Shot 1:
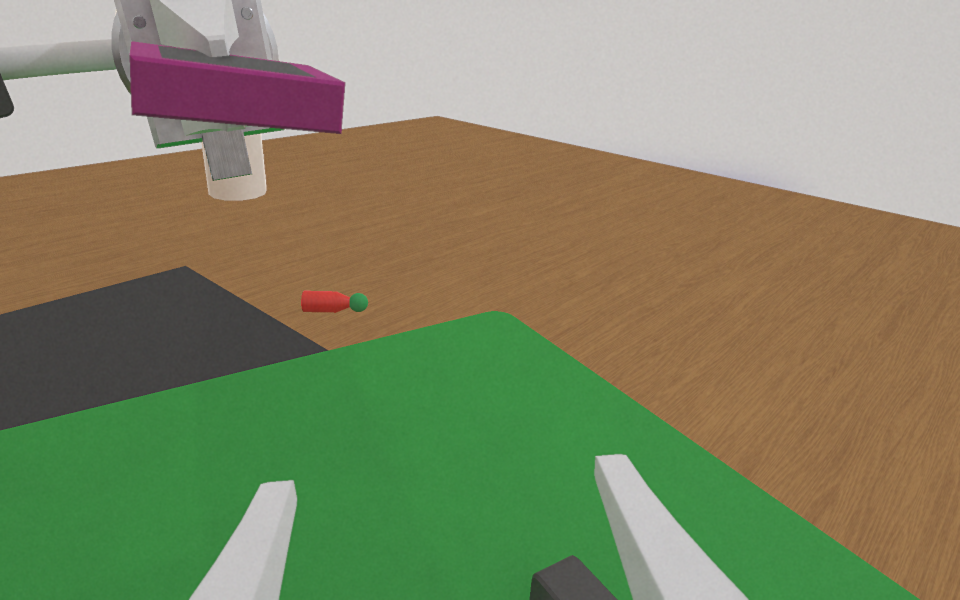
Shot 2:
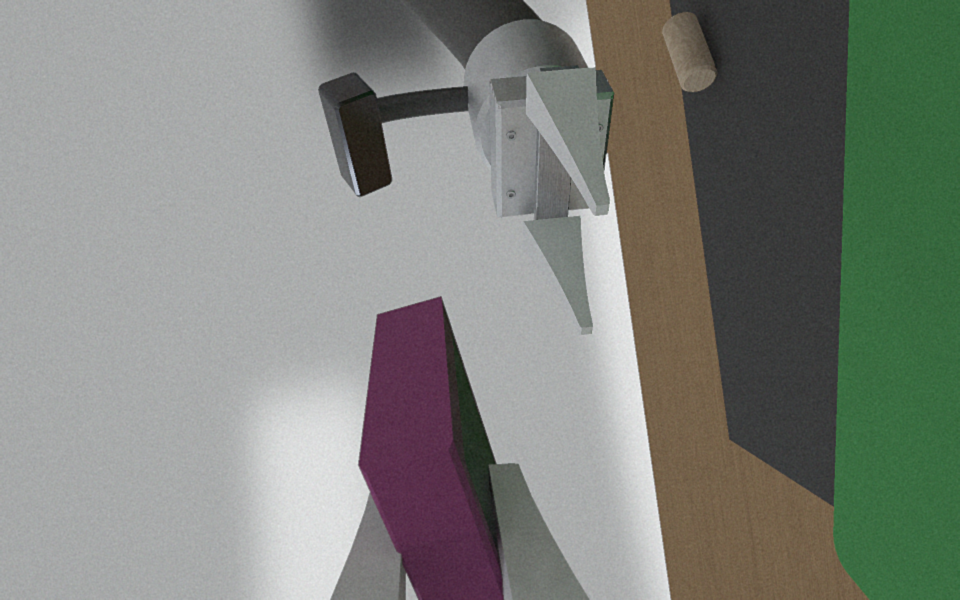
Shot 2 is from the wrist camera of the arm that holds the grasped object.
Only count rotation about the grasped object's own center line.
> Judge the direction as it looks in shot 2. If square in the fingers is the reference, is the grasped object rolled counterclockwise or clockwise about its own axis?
counterclockwise
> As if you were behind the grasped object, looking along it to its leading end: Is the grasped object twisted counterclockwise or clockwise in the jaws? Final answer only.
counterclockwise
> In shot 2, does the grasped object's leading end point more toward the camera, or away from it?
away
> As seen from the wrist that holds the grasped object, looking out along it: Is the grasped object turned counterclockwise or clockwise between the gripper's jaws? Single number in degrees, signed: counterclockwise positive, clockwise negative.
+13
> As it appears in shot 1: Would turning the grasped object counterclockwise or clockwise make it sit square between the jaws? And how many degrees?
13 degrees counterclockwise
